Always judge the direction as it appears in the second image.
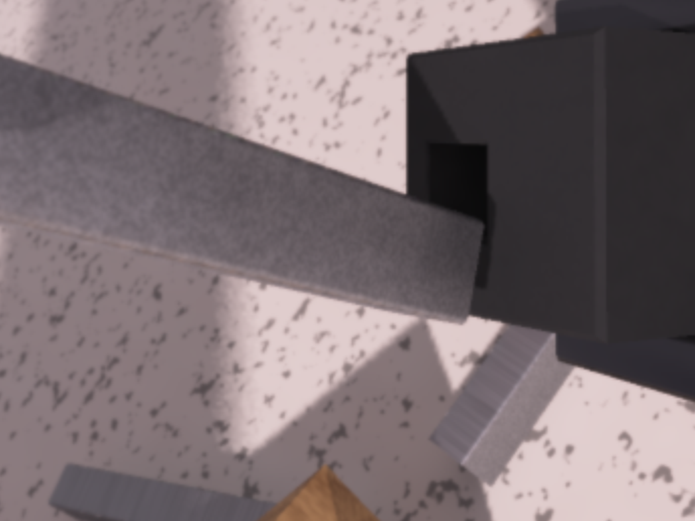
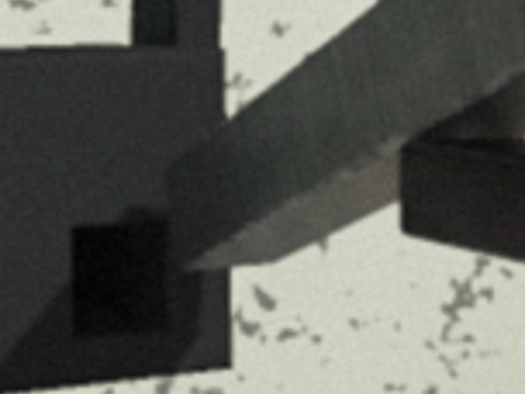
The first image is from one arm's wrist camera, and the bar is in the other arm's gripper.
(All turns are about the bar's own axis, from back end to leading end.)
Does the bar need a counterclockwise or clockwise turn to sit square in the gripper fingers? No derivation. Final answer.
clockwise
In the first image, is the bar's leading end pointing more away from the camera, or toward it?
away
